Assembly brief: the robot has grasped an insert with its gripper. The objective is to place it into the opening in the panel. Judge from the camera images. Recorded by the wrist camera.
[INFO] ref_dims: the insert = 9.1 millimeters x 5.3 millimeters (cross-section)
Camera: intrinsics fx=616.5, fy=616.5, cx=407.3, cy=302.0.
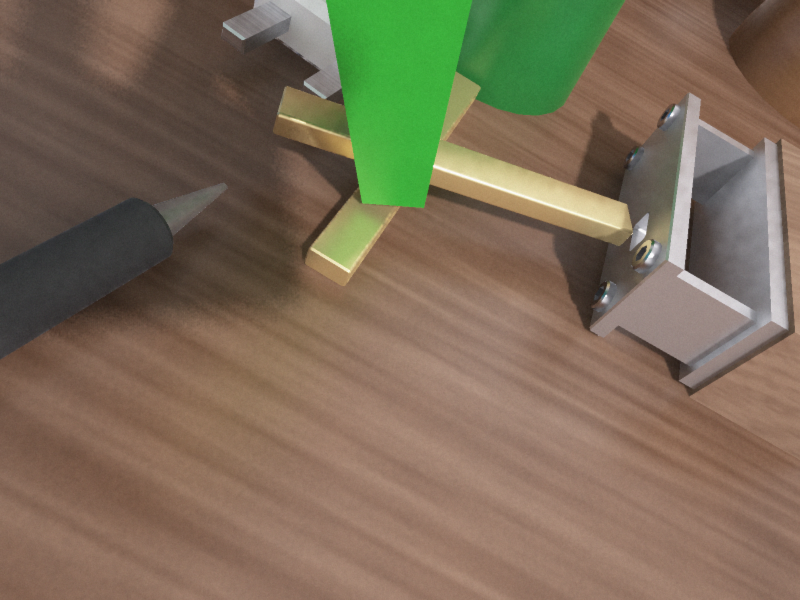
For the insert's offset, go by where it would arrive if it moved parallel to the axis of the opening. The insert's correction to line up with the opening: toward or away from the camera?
Toward
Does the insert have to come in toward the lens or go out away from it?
in
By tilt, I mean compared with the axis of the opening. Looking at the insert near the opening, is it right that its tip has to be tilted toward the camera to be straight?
Yes
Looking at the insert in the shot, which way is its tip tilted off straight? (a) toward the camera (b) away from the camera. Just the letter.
b
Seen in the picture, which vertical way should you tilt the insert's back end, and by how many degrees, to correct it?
Up, 9.8°
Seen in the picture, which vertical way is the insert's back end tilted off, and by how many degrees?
Down, 9.8°
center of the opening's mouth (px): (639, 231)
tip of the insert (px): (623, 225)
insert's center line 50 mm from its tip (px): (416, 155)
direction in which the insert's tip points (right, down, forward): [0.93, 0.25, 0.26]
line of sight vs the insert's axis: 58.7°
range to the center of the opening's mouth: 14.6 cm
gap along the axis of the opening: 0.003 m
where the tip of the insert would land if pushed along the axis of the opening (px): (635, 231)
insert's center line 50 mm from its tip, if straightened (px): (429, 112)
